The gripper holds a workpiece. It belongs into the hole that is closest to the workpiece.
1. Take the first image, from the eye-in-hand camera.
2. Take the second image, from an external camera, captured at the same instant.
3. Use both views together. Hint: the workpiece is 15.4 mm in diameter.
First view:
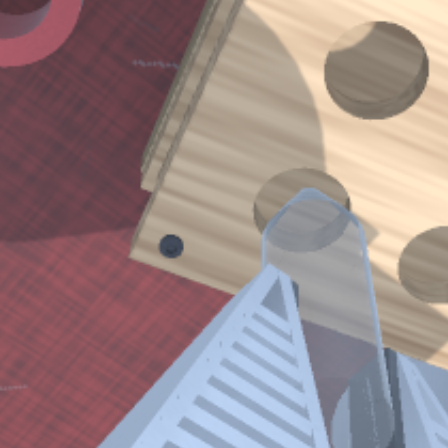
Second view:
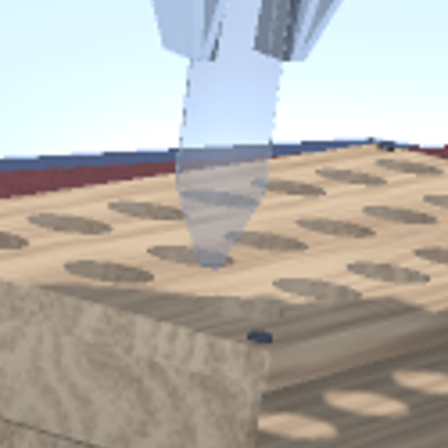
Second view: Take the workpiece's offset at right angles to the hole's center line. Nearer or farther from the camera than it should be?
farther
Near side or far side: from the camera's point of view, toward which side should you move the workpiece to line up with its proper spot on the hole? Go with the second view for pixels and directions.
Near side
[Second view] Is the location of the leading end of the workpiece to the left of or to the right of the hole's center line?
left
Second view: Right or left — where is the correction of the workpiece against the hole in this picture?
Right
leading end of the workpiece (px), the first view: (309, 197)
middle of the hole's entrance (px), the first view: (302, 211)
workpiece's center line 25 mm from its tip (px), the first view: (317, 288)
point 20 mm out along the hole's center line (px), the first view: (307, 279)
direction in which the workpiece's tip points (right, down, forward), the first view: [-0.06, -0.57, 0.82]
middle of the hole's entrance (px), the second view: (239, 307)
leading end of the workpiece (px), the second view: (209, 265)
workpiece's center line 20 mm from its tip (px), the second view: (224, 150)
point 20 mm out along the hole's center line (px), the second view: (254, 192)
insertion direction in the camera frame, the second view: [-0.15, 0.95, 0.27]
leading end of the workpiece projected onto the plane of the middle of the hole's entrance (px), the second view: (204, 300)
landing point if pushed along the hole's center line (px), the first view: (307, 178)
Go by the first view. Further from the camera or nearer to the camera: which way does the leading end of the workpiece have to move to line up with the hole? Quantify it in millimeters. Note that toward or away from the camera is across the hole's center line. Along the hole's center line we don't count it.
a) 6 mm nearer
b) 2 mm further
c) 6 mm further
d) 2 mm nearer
c
